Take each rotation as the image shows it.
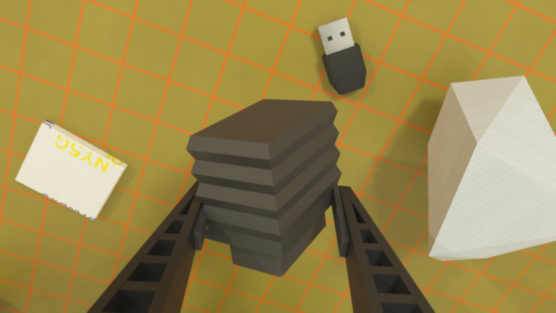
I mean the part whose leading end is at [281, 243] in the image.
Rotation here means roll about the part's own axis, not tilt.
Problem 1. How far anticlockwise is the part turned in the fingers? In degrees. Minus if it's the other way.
-30
